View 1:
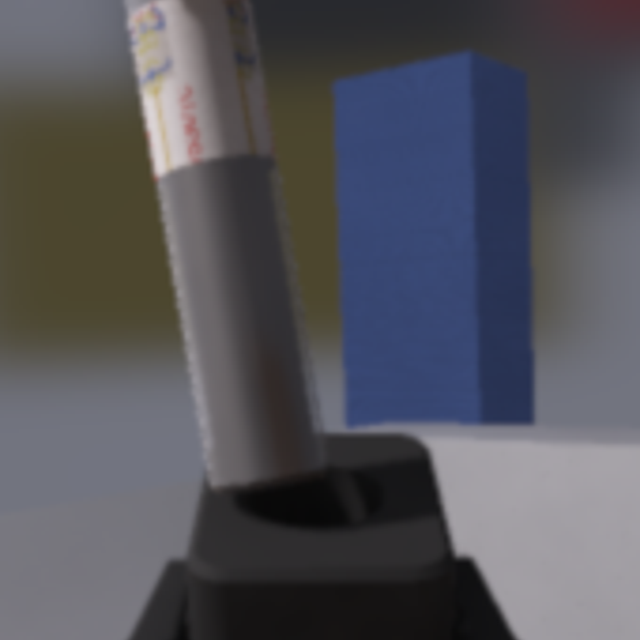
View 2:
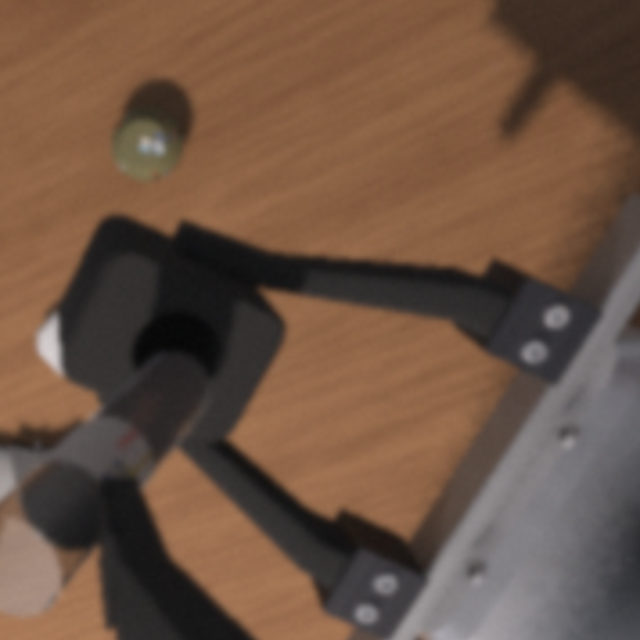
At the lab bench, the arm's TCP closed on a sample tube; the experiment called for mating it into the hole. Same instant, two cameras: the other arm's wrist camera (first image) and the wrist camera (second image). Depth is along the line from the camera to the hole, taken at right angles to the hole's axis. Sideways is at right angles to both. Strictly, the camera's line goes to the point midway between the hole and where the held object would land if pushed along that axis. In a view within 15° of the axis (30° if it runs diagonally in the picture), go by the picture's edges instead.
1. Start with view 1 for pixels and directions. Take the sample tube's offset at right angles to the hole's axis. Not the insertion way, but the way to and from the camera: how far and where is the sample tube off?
2.3 mm too close to the camera
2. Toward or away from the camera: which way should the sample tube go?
Away from the camera
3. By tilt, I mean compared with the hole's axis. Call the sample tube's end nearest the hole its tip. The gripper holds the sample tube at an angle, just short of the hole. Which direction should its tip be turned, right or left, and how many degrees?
Left, 9 degrees
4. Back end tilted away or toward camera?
away
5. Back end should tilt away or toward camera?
toward
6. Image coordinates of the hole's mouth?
[314, 494]
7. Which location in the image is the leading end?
[271, 483]
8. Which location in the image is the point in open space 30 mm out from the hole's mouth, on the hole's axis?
[312, 254]
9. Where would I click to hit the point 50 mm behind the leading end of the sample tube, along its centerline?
[199, 70]
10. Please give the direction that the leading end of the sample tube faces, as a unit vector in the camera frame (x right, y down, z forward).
[0.17, 0.99, 0.00]
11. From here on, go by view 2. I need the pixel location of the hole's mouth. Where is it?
[175, 353]
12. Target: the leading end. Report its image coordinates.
[176, 386]
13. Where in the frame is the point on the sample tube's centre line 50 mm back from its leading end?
[81, 489]
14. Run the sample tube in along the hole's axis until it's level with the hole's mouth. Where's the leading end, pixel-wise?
[174, 381]
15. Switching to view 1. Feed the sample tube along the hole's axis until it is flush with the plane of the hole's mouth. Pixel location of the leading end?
[272, 504]
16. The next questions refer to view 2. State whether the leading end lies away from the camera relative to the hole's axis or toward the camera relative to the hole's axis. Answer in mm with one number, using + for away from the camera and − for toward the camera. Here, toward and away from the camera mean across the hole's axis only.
5.3
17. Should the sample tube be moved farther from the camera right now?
No
